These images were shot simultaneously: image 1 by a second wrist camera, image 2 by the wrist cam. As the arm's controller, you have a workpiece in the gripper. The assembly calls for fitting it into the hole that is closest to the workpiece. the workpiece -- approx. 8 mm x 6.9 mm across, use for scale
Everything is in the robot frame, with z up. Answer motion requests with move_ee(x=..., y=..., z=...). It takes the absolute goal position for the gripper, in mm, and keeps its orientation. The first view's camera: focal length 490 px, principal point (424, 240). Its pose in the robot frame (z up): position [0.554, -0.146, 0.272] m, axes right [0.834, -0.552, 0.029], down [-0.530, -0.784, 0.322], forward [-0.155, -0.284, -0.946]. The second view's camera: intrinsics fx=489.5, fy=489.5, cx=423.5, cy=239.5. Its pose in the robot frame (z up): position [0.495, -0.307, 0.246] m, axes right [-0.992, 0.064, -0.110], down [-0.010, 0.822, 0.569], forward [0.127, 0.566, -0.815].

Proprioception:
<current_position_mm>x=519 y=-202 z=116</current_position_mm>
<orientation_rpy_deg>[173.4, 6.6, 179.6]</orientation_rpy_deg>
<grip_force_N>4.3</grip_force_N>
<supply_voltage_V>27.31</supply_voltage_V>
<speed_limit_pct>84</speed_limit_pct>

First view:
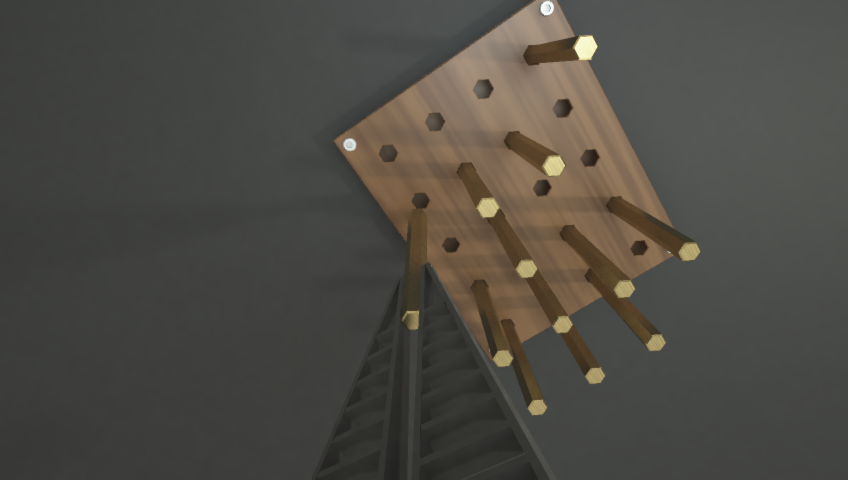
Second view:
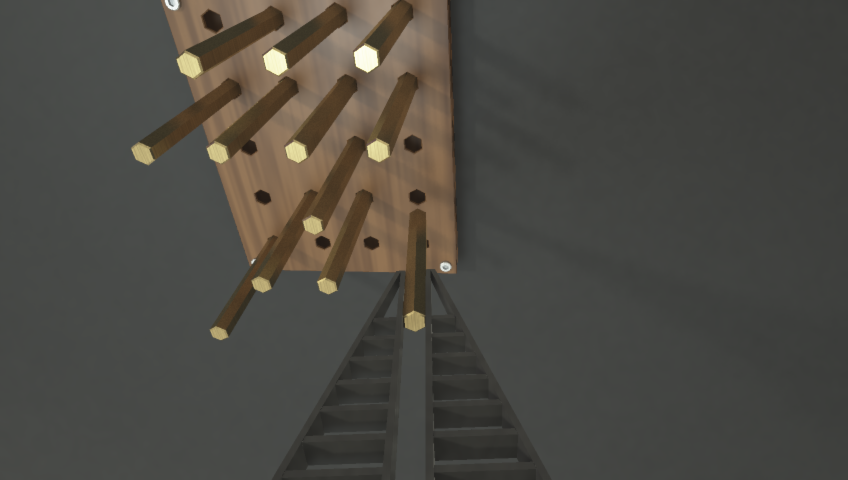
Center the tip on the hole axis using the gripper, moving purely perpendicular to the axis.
move_ee(x=521, y=-201, z=116)
